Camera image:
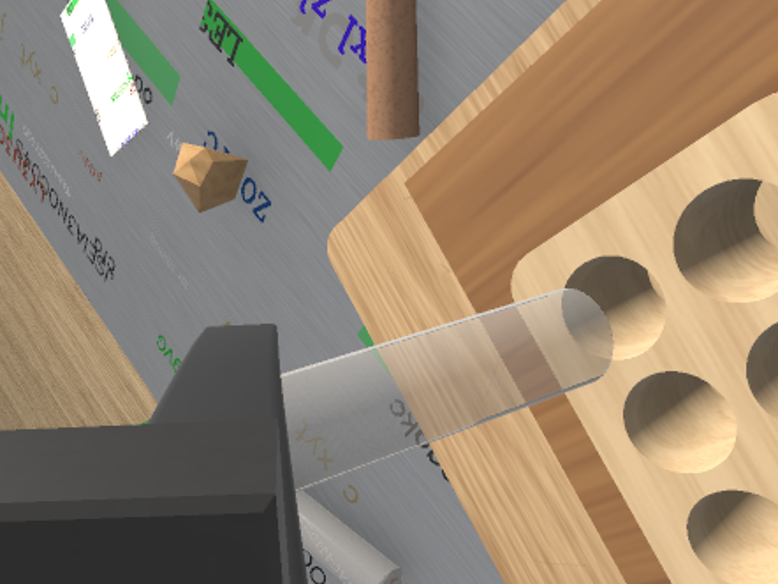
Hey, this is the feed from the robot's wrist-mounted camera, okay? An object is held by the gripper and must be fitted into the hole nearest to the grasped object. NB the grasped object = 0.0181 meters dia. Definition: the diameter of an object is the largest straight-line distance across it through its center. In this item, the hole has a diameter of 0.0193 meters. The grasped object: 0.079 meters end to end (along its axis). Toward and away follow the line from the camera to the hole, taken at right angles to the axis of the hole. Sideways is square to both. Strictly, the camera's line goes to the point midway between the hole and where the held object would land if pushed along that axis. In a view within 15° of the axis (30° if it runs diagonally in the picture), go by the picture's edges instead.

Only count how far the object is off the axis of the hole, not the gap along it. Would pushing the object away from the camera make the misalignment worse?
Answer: Yes
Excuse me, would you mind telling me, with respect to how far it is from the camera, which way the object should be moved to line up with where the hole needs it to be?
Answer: Nearer the camera
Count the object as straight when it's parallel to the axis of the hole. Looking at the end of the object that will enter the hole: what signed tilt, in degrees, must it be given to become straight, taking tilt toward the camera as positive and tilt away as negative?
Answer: -14°
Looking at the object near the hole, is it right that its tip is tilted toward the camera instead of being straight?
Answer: Yes
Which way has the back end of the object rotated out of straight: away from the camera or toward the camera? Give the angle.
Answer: Away from the camera, 14°
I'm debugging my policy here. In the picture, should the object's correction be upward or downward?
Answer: Upward
